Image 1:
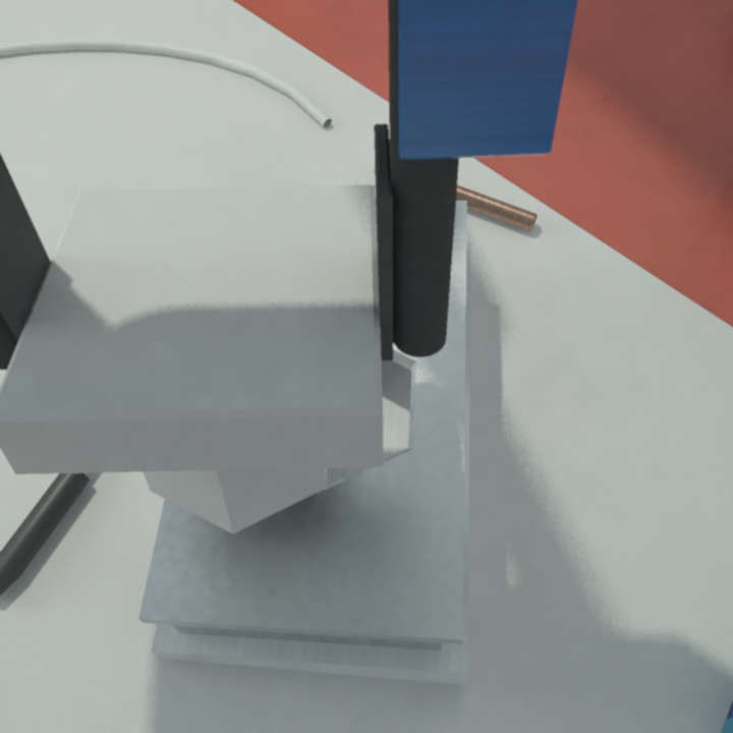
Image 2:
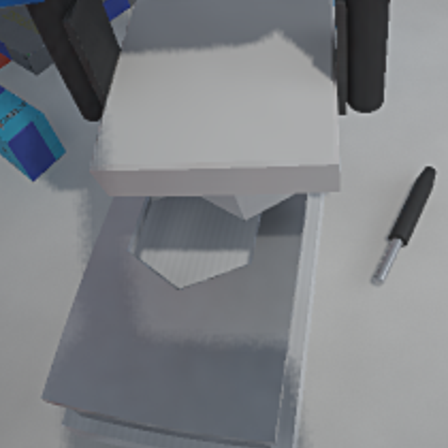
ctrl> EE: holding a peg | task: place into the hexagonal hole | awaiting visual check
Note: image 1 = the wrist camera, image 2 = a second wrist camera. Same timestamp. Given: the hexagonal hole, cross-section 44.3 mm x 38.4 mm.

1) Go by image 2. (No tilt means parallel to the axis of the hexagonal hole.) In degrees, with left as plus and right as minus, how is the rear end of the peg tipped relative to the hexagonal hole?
+5°

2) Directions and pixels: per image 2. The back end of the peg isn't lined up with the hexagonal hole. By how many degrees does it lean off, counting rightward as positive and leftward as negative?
-5°

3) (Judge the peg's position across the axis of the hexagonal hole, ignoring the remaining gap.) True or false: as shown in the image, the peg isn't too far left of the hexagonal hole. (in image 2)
True

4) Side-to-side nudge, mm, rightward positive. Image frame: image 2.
-21.8 mm

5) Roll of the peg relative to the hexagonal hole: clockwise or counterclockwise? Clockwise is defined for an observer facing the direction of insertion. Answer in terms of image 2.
counterclockwise

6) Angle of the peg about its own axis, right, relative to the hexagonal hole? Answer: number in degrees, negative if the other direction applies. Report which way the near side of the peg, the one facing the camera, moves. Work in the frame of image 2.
+5

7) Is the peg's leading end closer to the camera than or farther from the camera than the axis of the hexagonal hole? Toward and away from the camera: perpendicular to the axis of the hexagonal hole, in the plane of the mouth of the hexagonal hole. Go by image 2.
farther

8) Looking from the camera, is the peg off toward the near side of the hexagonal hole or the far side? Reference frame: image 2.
Far side

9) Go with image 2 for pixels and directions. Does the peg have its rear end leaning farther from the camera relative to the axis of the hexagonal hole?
no

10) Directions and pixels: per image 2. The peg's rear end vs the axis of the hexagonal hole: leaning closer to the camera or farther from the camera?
closer

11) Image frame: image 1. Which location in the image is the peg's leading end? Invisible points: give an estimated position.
(243, 450)

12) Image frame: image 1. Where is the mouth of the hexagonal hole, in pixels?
(328, 400)

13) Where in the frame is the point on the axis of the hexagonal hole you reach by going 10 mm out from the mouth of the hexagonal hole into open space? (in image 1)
(325, 378)

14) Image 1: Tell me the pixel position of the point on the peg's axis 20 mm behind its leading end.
(230, 388)

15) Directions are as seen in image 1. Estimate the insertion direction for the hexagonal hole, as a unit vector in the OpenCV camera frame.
[0.04, 0.52, 0.85]

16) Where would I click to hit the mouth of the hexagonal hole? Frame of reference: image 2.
(195, 226)

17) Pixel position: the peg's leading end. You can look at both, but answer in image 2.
(249, 162)

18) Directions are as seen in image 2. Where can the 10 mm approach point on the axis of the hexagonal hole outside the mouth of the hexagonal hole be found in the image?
(188, 207)

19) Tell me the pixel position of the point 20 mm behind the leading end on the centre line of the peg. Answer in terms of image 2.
(238, 126)

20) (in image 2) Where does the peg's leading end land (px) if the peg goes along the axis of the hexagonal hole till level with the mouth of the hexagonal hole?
(253, 183)

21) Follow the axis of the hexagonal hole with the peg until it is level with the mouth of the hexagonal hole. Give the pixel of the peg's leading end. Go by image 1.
(251, 471)
